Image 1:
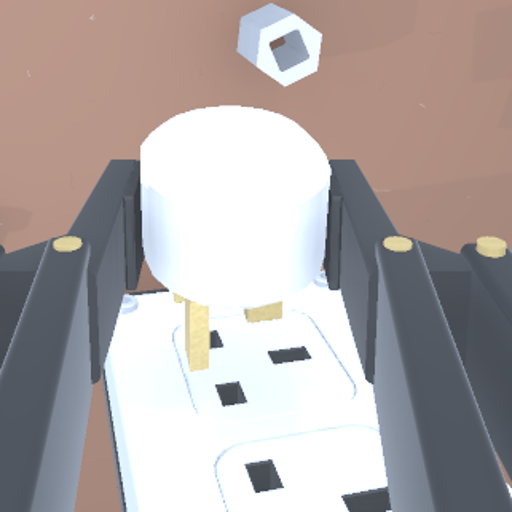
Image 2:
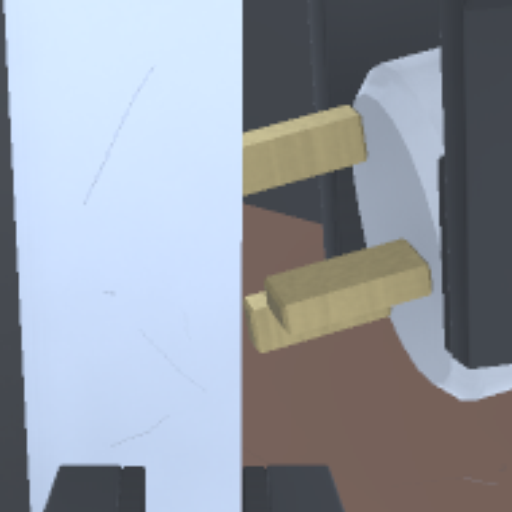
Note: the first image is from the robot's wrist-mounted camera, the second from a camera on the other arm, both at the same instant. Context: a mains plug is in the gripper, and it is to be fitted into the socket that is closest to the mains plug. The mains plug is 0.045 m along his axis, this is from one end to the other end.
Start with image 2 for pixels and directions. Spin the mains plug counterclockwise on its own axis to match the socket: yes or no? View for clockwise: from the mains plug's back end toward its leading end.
Yes
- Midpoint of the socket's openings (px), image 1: (259, 359)
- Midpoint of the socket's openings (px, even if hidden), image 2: (166, 347)
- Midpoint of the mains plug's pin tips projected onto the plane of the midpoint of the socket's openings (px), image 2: (151, 293)
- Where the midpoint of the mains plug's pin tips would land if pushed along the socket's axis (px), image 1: (230, 372)
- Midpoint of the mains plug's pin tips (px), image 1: (230, 321)
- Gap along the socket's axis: 12.9 mm

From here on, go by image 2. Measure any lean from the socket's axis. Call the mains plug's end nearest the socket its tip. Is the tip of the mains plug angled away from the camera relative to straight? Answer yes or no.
yes

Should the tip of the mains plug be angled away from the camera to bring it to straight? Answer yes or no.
no
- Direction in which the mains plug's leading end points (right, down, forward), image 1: [-0.02, 0.92, 0.38]

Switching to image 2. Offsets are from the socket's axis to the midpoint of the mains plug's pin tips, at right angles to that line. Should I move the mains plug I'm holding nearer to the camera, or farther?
I should move it nearer.

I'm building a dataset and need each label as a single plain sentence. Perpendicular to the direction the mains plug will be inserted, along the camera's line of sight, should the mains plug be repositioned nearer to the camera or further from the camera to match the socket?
It should be repositioned nearer to the camera.
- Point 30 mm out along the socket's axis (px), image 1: (259, 241)
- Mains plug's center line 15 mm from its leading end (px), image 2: (373, 247)
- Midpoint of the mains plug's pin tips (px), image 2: (256, 281)
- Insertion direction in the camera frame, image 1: [0.00, 0.98, 0.22]
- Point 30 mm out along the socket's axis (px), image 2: (411, 317)
